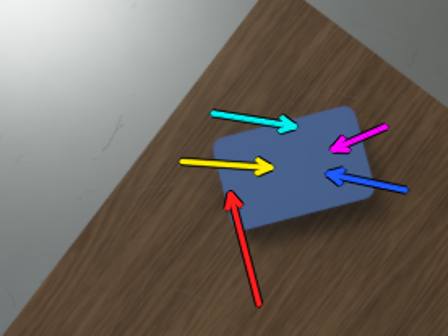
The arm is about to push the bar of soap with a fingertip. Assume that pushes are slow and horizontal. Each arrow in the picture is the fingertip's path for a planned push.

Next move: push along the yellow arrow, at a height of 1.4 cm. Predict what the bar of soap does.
It slides along with almost no turn.

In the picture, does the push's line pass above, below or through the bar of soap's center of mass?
Through it

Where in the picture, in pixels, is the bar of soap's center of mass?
[291, 168]

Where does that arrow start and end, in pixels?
From [182, 161] to [270, 167]
